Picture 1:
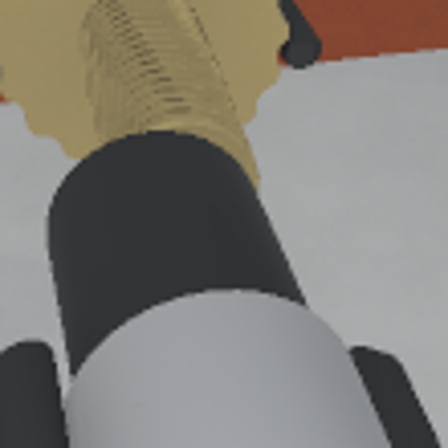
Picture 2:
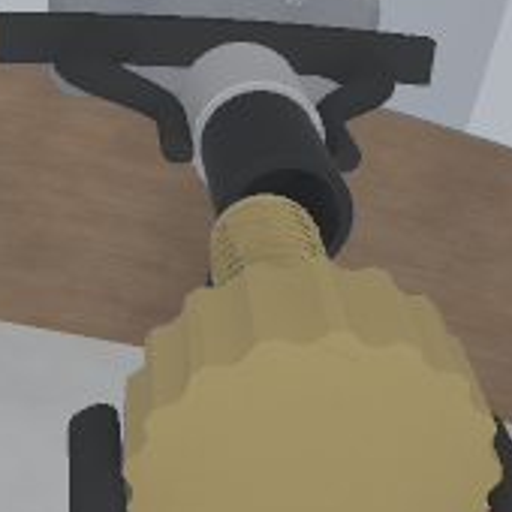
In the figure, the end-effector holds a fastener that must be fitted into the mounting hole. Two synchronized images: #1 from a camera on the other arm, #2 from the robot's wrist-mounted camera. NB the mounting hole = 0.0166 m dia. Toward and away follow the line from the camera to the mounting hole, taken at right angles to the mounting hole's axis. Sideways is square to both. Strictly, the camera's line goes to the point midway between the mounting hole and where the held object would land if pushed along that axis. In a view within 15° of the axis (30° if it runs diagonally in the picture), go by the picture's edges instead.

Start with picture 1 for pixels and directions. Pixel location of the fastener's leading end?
(185, 189)

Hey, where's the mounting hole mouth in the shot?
(153, 225)

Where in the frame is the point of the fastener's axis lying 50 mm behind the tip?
(131, 8)

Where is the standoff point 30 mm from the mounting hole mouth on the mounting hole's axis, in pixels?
(109, 92)

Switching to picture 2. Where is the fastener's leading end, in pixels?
(264, 242)

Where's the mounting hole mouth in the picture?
(287, 219)

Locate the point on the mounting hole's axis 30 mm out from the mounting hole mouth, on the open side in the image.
(326, 327)

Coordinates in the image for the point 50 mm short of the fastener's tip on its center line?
(310, 472)

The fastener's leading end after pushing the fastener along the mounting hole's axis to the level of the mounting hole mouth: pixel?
(256, 218)

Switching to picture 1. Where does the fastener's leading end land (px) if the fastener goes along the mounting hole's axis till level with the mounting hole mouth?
(199, 228)

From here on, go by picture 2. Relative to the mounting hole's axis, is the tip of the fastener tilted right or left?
right

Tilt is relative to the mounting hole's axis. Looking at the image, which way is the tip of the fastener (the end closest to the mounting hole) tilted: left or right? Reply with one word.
right

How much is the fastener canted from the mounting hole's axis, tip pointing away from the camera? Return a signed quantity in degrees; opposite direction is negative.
1

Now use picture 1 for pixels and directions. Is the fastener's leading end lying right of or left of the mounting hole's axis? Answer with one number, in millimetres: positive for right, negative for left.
4.2

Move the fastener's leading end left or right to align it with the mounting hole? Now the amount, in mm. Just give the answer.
left, 4.2 mm
